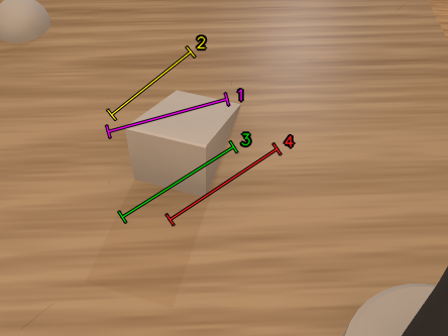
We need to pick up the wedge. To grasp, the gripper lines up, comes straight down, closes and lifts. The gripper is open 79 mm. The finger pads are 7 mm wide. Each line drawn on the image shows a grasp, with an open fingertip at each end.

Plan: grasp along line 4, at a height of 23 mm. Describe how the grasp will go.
The fingers miss it, and close on air.
